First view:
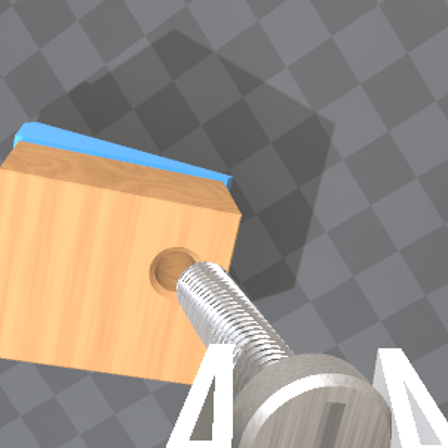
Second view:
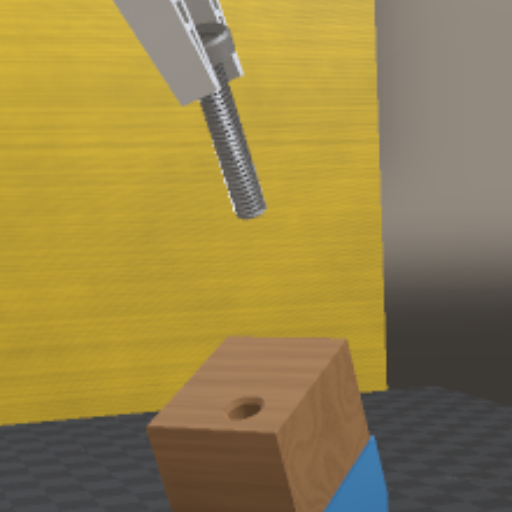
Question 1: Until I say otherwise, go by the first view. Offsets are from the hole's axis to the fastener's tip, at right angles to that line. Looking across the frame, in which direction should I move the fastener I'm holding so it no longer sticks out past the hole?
To the left.
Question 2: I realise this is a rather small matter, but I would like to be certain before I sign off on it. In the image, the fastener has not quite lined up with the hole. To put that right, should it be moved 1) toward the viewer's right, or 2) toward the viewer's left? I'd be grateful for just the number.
2
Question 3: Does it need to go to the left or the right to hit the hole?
left
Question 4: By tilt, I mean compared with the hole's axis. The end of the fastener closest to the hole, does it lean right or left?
It leans left.
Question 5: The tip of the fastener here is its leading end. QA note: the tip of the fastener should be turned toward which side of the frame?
Right
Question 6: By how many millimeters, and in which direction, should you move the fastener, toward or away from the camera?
23 mm away from the camera
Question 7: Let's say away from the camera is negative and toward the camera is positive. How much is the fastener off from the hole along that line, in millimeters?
+23 mm
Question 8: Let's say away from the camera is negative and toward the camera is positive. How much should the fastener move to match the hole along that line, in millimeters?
-23 mm
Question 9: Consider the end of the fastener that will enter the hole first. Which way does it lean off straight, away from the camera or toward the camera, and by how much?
Toward the camera, 2.0°
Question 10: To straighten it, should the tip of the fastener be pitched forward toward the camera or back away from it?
The tip should be pitched back away from the camera.
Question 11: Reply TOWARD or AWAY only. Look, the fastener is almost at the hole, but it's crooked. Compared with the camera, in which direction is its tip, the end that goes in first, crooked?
TOWARD
